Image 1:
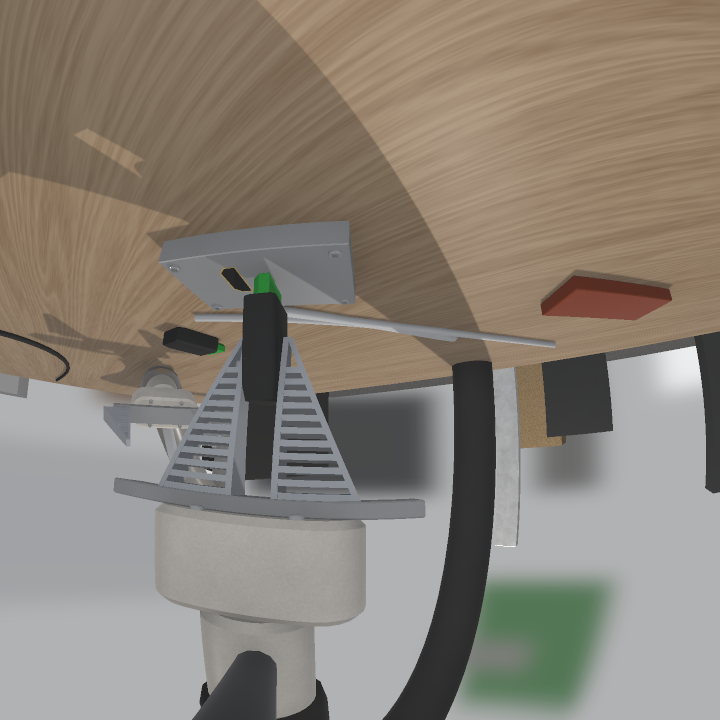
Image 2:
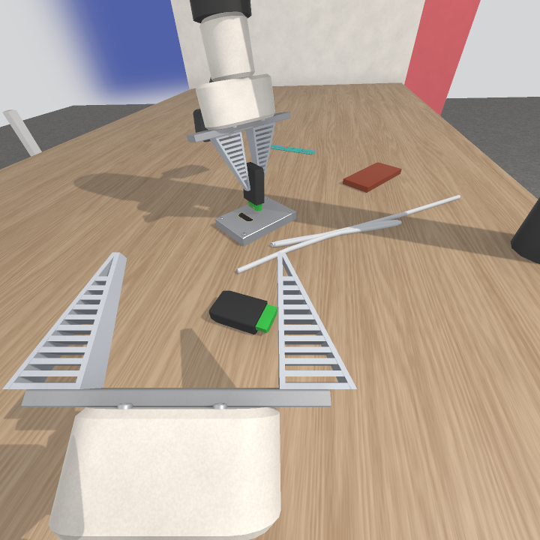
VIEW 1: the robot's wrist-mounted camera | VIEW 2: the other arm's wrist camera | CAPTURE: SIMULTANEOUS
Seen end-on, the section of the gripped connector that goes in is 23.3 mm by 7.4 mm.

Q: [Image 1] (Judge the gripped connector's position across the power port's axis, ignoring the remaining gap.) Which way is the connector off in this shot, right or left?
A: It's off to the right.
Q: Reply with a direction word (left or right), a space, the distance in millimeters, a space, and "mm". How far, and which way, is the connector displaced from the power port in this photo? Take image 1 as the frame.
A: right 14.5 mm
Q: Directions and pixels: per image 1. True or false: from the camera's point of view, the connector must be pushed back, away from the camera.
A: True
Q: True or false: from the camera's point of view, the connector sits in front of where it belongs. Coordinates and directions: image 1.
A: True
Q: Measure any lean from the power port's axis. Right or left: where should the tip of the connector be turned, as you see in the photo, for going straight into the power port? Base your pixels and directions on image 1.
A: right
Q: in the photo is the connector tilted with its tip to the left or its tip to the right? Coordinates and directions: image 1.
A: left
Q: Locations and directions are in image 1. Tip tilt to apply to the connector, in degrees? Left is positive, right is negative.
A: -4°
